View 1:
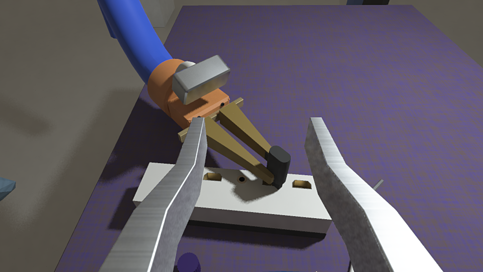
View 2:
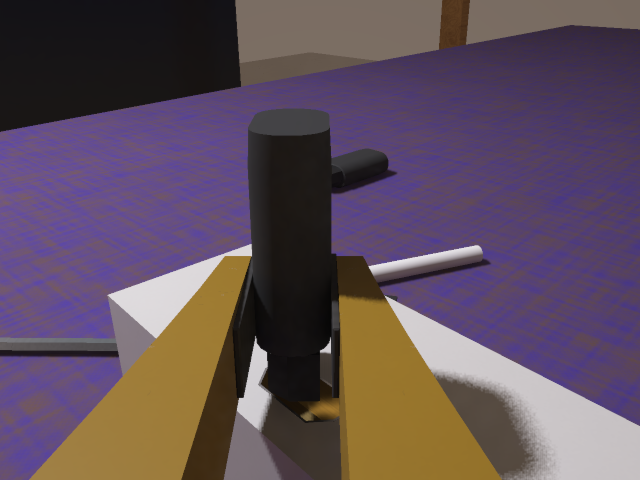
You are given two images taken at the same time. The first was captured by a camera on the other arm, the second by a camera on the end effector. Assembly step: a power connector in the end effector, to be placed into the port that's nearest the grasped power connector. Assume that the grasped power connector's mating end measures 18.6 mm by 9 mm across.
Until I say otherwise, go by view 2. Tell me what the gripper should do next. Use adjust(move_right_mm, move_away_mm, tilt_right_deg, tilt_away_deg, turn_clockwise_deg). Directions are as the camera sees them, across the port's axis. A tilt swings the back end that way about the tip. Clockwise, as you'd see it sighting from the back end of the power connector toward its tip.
adjust(1.1, -3.0, -1, -3, -41)
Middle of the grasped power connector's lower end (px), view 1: (274, 181)
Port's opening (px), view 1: (271, 181)
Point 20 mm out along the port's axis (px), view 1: (272, 170)
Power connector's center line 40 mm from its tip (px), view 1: (279, 157)
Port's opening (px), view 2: (302, 390)
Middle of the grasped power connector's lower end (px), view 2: (295, 370)
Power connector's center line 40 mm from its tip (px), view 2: (291, 159)
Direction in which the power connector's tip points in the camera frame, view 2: [0.00, 0.92, 0.39]
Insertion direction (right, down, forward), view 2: [0.01, 0.90, 0.43]
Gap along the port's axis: 2 mm
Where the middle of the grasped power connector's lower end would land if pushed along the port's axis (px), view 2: (296, 380)
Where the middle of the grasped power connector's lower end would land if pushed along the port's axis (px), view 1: (274, 182)
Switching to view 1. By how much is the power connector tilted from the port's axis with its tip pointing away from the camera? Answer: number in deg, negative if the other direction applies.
2
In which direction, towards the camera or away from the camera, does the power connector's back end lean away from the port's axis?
Towards
